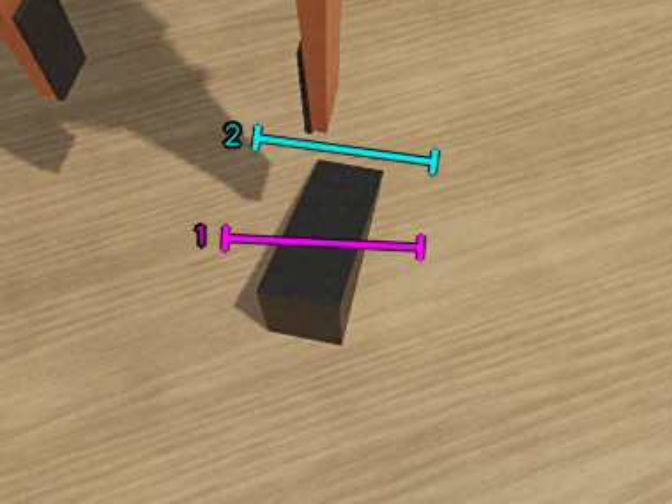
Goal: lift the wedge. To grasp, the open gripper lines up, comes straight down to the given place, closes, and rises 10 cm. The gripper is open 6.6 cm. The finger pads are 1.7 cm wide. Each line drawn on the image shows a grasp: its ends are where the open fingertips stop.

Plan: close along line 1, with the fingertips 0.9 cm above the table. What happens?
It's held firmly, and lifts cleanly.
